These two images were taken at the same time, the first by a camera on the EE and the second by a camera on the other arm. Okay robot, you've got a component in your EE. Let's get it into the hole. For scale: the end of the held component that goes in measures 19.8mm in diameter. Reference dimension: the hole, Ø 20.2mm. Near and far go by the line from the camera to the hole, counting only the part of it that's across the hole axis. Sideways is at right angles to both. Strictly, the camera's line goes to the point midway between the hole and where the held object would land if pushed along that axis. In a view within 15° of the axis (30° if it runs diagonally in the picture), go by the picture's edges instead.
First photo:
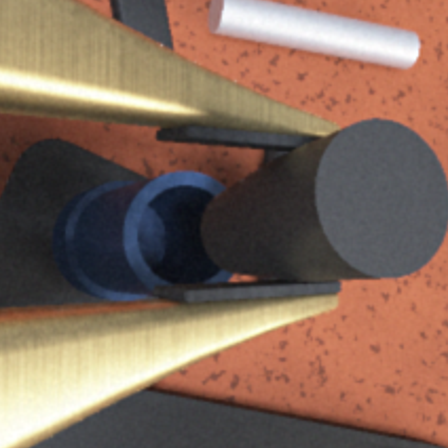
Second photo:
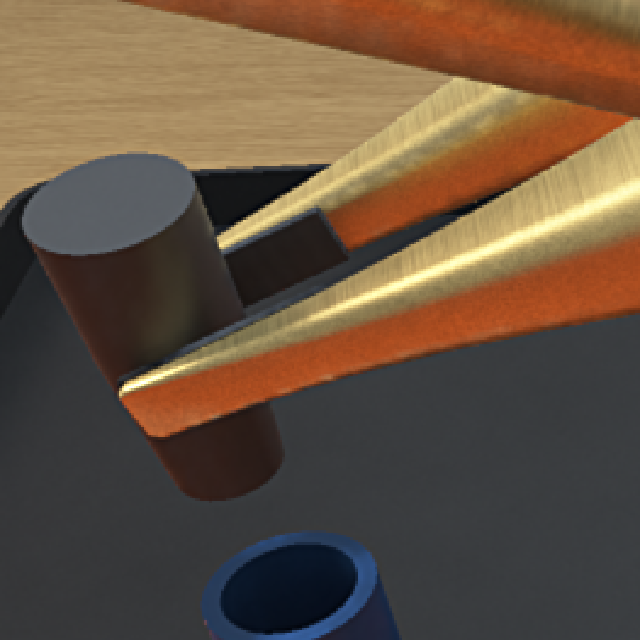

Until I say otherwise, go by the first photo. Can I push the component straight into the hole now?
No. Swing the component's tail end 4 deg toward the bottom of the picture and 2 deg toward the viewer, pivoting on its leading end. Move the component 2 mm toward the viewer. Then push it straight in.
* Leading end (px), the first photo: (241, 231)
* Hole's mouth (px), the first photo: (186, 235)
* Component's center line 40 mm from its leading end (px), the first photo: (369, 201)
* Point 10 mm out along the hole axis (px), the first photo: (204, 233)
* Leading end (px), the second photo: (229, 463)
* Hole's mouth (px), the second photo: (289, 587)
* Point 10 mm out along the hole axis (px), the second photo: (269, 536)
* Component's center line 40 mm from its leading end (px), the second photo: (120, 227)
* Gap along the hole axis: 24 mm
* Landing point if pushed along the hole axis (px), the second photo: (278, 590)
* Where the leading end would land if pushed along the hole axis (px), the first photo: (194, 235)
